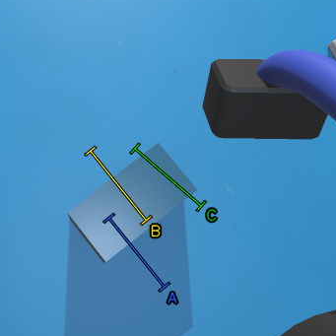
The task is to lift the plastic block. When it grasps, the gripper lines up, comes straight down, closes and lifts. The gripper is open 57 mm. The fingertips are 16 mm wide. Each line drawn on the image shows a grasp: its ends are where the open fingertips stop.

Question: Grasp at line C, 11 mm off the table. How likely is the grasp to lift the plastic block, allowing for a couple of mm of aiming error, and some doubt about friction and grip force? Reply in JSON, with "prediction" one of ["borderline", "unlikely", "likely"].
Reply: {"prediction": "likely"}
